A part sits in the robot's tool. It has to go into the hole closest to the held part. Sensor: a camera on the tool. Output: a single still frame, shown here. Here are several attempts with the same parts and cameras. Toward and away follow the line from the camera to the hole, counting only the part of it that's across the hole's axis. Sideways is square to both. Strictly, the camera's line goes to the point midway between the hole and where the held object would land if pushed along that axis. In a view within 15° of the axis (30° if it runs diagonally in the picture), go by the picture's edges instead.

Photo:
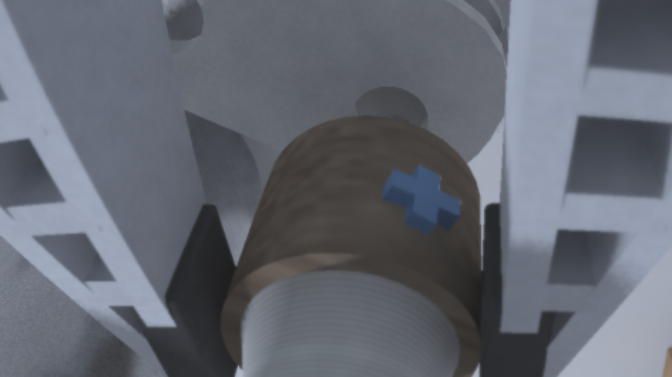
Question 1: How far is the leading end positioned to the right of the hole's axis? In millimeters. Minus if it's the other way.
0.0
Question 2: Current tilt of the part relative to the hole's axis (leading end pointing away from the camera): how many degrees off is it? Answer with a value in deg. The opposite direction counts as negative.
0
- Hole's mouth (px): [389, 119]

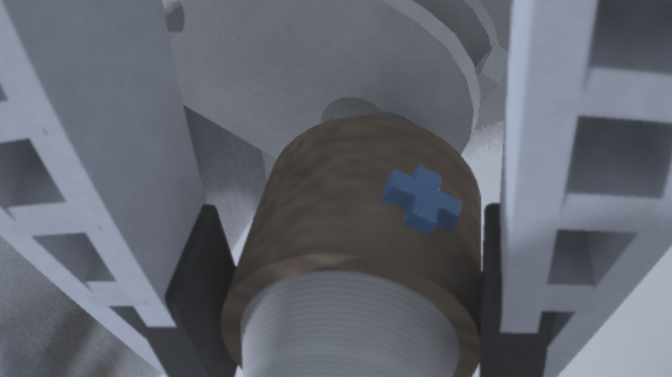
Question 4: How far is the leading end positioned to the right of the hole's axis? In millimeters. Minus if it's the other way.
+4.5
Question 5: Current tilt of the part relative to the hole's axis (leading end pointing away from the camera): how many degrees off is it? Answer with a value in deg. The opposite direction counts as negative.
+7
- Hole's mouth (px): [356, 130]

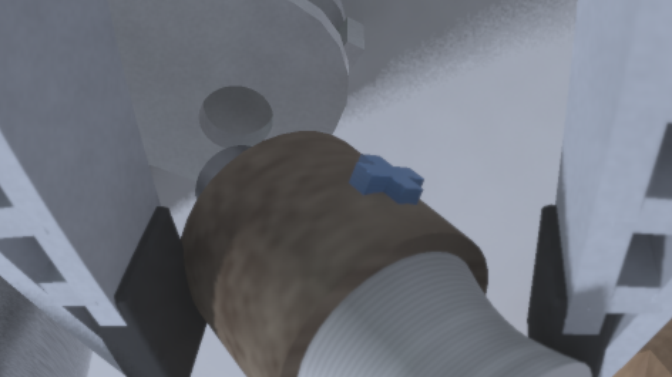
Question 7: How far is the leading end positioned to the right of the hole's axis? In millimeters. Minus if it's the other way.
+1.2
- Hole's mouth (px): [235, 118]
